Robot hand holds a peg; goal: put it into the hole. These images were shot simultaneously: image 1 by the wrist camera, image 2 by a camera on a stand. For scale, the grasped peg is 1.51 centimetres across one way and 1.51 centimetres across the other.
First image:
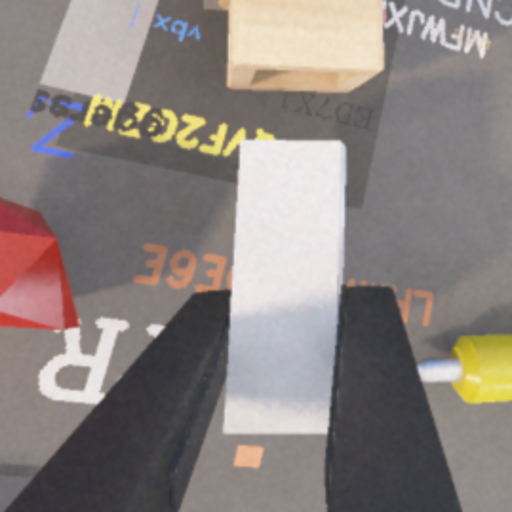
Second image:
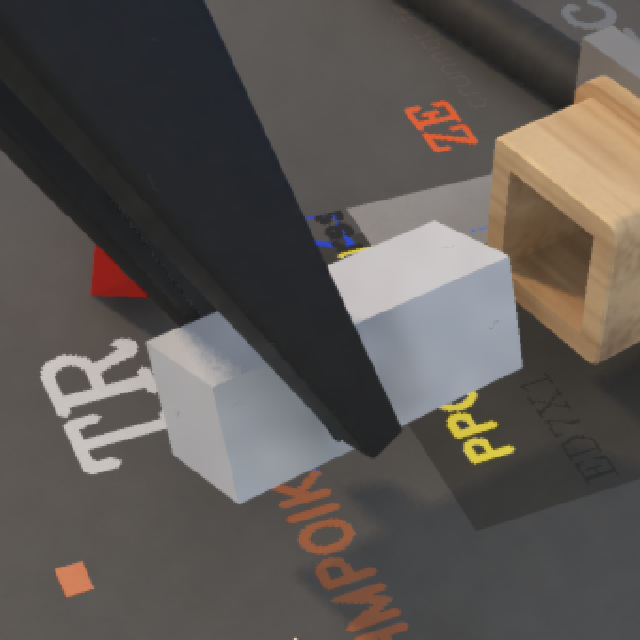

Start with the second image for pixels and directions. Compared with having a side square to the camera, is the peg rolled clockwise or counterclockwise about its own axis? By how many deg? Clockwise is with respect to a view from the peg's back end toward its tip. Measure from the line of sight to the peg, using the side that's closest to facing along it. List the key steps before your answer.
Across its tip, its midline runs from [471, 237] to [485, 347]
Square to the camera, that would run from [453, 236] to [503, 349]
So it's rolled about 31° clockwise
Final answer: 31 degrees clockwise

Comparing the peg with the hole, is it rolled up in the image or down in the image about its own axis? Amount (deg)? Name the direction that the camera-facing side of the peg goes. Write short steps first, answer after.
Across its tip, its midline runs from [471, 237] to [485, 347]
Matched to the hole, that would run from [482, 245] to [474, 339]
So it's rolled about 17° up in the image
Final answer: 17 degrees up

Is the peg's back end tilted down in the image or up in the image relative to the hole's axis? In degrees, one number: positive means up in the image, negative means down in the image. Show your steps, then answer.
Tip at [478, 293]
30 mm back along its center line: [270, 387]
If it were straight, that would be at [275, 391]
The difference has a component of 5.9 px up in the image
At about 8.78 px/mm, that's 5.9 / 8.78 = 0.7 mm
Its back end leans asin(0.7 / 30) = 1° that way, so its tip points down in the image
Final answer: +1

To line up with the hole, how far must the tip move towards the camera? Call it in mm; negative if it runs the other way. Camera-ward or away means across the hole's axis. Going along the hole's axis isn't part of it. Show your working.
The second image: tip at [478, 293], hole at [545, 252]
The first image: tip at [297, 144], hole at [300, 80]
Let g be the gap along the axis, d the offset away from the second image's camera, and s the offset downward in the second image
s ≈ 0.9 mm
In the second image it looks 9.5 mm out along the axis: 0.84 g + 0.55 d = 9.5
In the first image it looks -0.3 mm across the axis (right is positive): -0.77 d + 0.64 s = -0.3
Solving: g = 10.6 mm, d = 1.1 mm
Final answer: +1.1
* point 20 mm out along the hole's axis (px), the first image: [299, 202]
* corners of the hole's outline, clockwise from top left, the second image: [510, 170], [593, 236], [580, 334], [500, 268]
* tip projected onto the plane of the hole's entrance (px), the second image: [543, 262]
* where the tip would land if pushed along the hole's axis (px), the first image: [298, 81]

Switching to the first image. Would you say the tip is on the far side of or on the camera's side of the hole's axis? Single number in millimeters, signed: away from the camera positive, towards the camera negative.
+1.5

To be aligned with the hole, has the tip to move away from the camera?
no
